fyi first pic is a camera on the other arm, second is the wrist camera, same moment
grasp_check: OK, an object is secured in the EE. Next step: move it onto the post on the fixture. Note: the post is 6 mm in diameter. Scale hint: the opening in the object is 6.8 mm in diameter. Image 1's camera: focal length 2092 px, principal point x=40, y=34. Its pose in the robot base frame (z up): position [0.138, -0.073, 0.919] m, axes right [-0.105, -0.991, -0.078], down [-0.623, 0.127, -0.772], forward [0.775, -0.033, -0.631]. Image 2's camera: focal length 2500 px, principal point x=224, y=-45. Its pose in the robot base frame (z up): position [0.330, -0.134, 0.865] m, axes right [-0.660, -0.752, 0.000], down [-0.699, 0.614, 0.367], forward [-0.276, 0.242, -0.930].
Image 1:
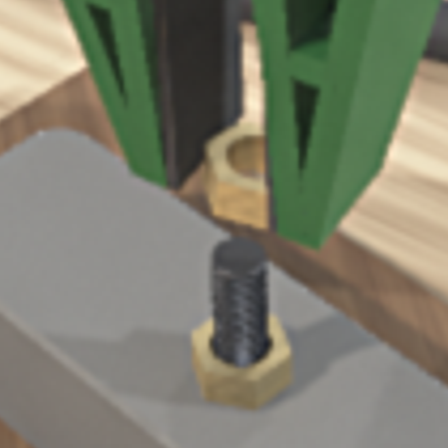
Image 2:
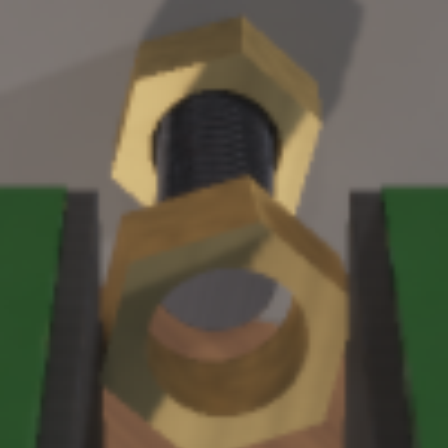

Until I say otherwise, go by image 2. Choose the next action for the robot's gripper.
Tilt the object's tail end 6° left and 4° to the far side, pivoting on its leading end. Move the object 3.0 mm to the far side. Then guide it straight on.
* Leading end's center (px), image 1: x=253, y=193
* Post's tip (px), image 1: x=238, y=255
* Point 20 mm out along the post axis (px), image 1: x=234, y=111
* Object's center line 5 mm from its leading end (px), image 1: x=258, y=158
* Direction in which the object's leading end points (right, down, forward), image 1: [-0.04, 0.77, 0.64]
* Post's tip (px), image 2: x=215, y=278
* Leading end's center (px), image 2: x=215, y=289
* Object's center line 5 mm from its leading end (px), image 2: x=227, y=342
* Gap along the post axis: 6.4 mm
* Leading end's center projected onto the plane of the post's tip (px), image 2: x=215, y=220
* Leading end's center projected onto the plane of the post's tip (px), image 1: x=254, y=238
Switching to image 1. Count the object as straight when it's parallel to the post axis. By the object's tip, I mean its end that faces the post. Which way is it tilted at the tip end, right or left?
left
